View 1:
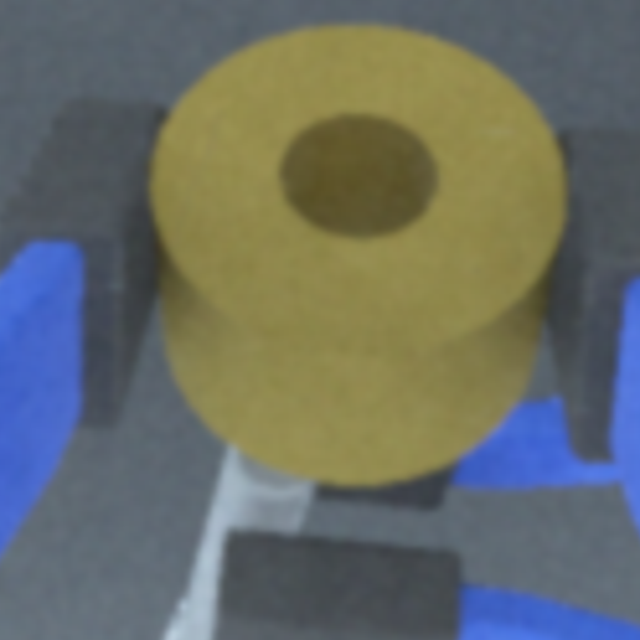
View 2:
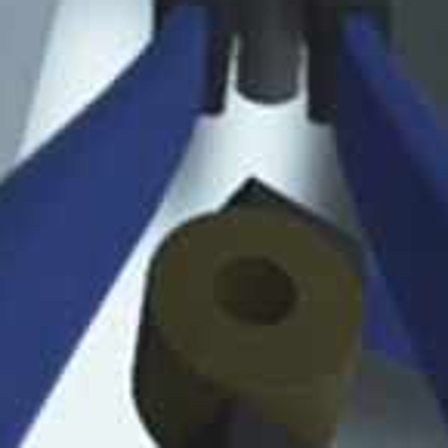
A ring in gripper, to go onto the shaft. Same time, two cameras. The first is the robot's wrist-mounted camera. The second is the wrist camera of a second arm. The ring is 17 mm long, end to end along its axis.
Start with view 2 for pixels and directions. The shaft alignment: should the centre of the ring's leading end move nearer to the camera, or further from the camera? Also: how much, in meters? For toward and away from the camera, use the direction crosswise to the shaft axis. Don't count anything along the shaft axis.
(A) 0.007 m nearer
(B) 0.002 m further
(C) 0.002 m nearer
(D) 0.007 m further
B

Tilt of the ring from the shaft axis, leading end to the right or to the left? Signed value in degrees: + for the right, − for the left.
6.4

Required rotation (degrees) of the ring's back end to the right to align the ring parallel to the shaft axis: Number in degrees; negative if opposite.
6.4

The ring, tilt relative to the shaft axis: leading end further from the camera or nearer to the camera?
nearer
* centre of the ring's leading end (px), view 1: (351,310)
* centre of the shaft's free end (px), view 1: (277,449)
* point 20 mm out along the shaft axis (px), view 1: (309,355)
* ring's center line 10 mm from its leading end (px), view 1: (355,235)
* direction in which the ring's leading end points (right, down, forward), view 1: [-0.02, 0.74, 0.67]
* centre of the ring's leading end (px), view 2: (254,289)
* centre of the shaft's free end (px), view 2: (266,92)
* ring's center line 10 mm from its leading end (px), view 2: (243,342)
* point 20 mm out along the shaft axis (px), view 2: (259,224)
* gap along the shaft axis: 0.028 m
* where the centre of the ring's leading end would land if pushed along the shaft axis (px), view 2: (265,100)
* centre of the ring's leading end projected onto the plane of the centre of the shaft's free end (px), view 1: (300,451)

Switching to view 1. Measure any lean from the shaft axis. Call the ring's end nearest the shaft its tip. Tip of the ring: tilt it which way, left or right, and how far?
9.4° to the left
